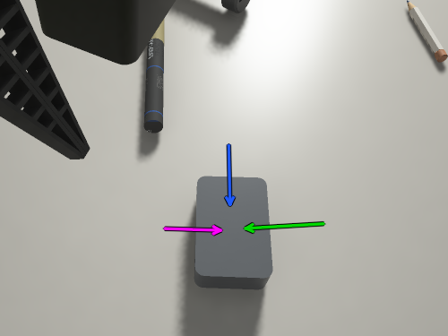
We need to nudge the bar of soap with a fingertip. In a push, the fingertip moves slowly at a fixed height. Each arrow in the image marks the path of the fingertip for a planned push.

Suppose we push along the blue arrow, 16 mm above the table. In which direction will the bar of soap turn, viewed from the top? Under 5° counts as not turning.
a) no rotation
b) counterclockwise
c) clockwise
a

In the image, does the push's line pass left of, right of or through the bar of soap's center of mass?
Through it

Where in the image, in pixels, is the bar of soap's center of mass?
(230, 231)

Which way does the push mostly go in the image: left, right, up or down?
down

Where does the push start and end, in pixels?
From (228, 145) to (230, 204)
